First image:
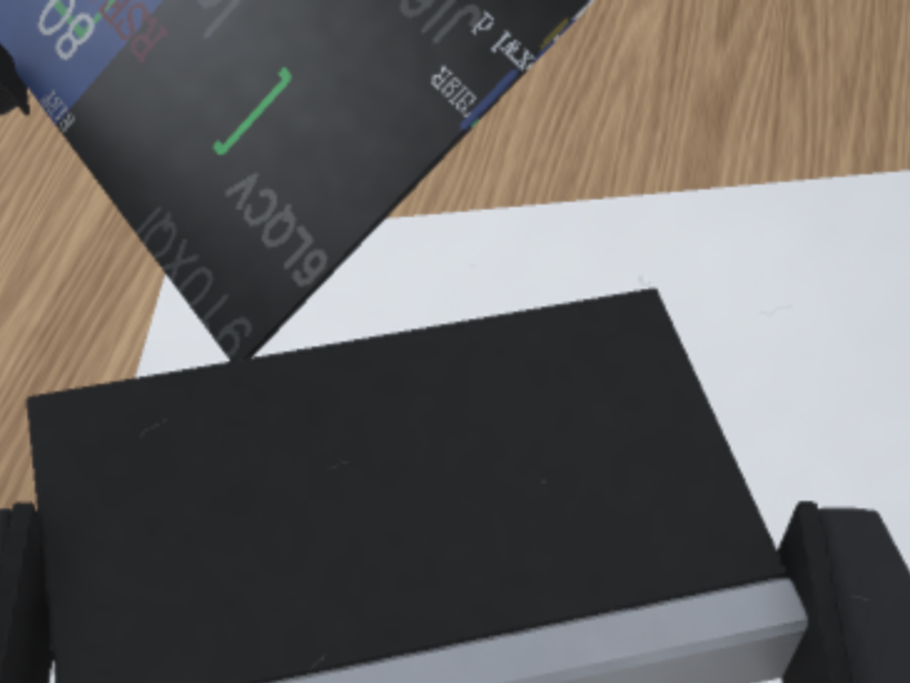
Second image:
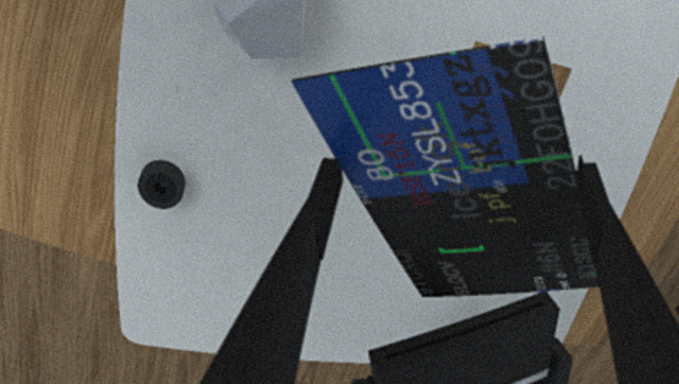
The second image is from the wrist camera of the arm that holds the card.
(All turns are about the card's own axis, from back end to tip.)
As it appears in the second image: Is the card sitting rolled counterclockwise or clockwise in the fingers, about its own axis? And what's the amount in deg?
clockwise, 7°
